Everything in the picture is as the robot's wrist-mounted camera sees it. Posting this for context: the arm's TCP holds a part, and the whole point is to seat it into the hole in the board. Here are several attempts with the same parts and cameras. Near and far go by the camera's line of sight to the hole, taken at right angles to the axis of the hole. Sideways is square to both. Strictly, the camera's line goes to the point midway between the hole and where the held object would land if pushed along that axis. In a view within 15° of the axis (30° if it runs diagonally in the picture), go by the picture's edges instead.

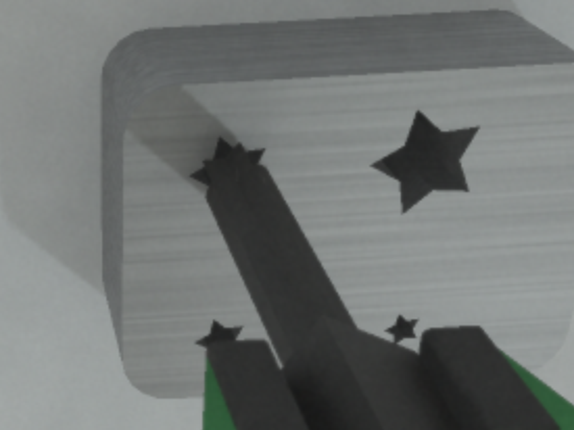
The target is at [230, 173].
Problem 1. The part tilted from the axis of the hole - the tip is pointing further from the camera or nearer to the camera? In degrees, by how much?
6° nearer

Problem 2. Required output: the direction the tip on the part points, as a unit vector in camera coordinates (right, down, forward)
[-0.10, -0.60, 0.79]

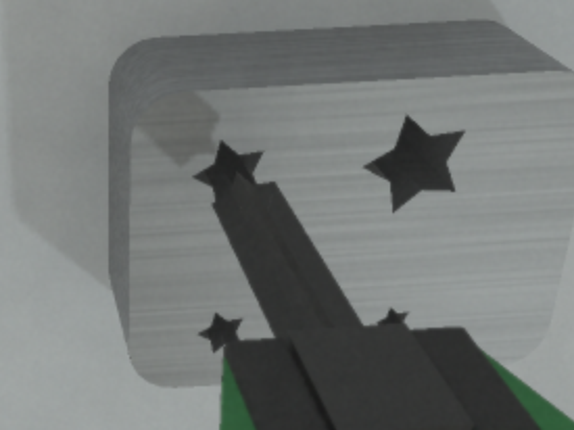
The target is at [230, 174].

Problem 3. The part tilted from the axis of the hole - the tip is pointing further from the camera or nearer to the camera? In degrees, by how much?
0°

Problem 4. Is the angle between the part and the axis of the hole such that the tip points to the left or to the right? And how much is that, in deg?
0°

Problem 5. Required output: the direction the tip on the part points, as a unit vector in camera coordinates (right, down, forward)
[-0.06, -0.52, 0.85]

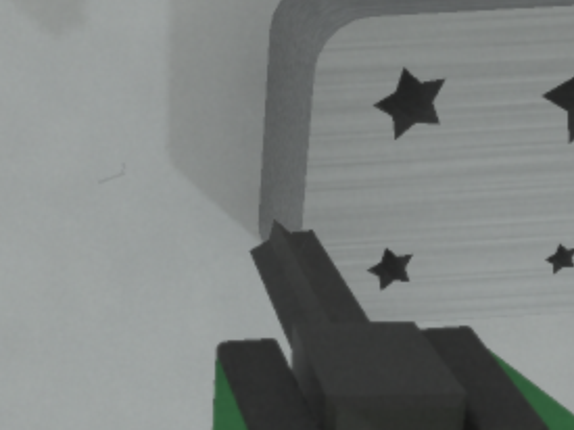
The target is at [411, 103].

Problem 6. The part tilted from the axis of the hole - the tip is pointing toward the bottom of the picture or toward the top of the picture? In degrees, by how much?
7° down

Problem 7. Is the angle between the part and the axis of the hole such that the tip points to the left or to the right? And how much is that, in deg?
6° right

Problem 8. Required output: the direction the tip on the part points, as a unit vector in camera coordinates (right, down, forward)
[0.05, -0.38, 0.92]

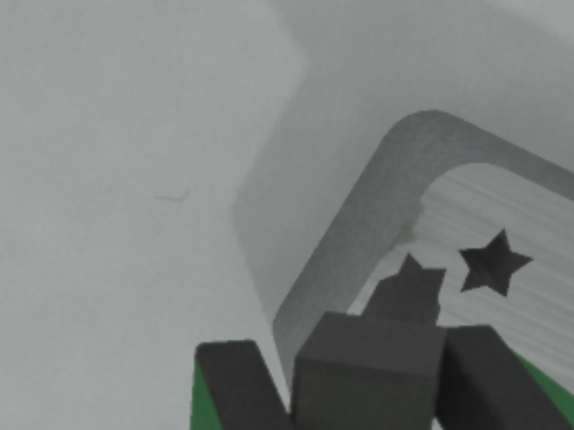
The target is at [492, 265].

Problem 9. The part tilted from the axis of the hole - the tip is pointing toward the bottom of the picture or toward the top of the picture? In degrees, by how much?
10° down

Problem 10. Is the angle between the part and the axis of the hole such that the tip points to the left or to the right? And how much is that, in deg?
19° right

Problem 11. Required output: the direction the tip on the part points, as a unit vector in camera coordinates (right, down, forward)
[0.38, -0.27, 0.89]

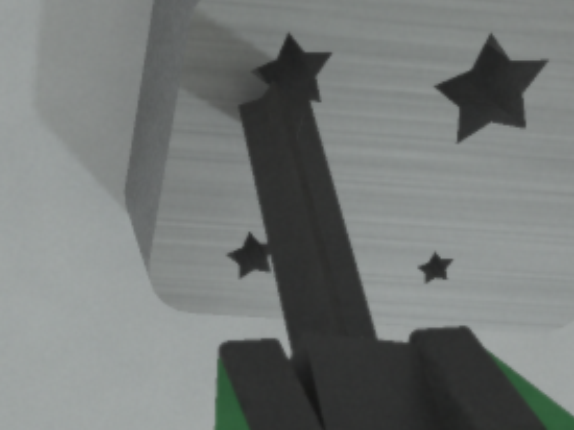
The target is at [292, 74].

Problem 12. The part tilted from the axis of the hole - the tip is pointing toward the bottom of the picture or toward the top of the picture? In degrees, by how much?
18° up

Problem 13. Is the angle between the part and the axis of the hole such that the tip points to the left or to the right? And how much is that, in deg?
2° right

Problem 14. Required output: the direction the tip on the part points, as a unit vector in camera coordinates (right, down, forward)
[-0.02, -0.76, 0.65]

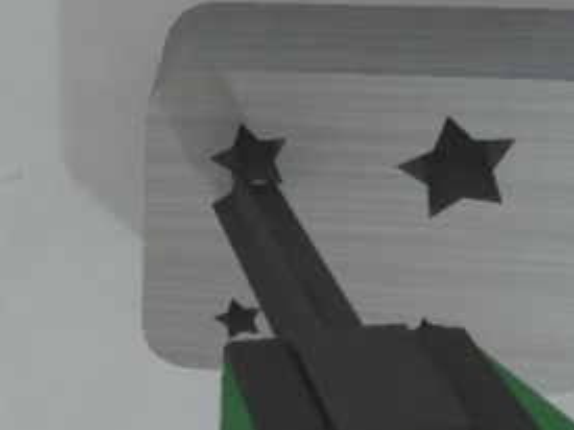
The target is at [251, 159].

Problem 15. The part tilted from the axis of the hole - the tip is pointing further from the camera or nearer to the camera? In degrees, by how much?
4° further

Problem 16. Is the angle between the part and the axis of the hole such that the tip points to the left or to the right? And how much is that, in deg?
14° left

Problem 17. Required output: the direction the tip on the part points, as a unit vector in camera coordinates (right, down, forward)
[-0.06, -0.52, 0.85]

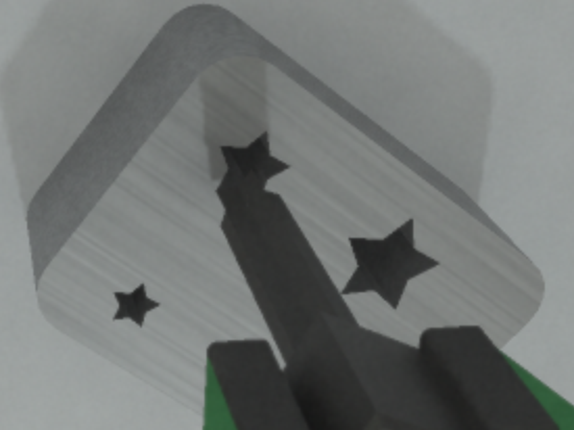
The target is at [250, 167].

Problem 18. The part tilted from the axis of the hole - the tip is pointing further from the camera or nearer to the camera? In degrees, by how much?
0°

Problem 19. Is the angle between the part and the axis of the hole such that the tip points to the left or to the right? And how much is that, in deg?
0°

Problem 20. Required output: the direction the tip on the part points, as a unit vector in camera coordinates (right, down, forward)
[-0.06, -0.52, 0.85]

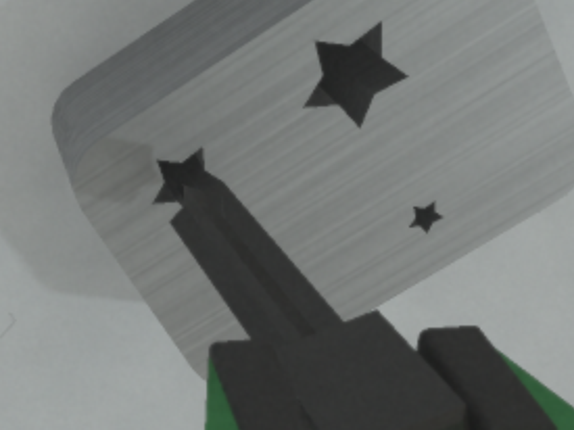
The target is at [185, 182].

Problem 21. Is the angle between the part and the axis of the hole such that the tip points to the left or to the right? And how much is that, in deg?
4° left

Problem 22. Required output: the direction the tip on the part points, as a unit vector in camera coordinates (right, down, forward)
[-0.18, -0.50, 0.85]
